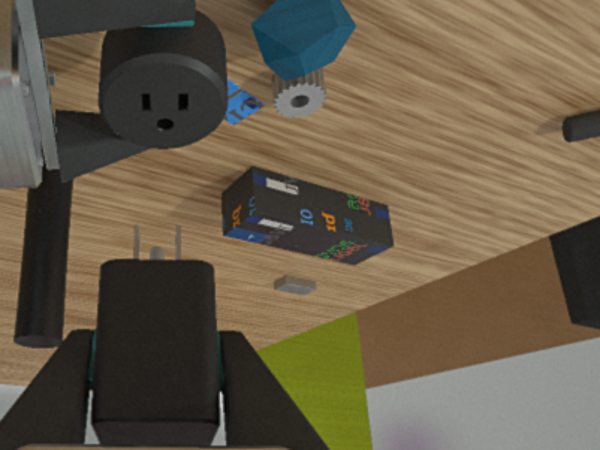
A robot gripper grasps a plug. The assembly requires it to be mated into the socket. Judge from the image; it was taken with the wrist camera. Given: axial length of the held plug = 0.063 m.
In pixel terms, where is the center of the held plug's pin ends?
(157, 239)

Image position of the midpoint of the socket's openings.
(164, 113)

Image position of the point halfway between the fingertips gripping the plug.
(156, 335)

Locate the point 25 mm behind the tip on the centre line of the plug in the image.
(156, 310)

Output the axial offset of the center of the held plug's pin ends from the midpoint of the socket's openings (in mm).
50.2

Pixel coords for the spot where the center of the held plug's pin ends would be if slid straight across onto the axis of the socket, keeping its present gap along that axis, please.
(164, 237)

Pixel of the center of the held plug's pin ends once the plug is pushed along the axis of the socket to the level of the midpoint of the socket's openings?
(158, 115)

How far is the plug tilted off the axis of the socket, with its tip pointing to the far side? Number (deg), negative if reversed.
3

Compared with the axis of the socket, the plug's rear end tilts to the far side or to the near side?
near side

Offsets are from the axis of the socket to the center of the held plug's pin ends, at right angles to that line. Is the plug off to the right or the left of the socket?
It's off to the left.

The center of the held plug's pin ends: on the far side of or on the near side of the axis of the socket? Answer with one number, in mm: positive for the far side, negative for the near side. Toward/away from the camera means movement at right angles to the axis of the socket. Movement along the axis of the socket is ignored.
1.2
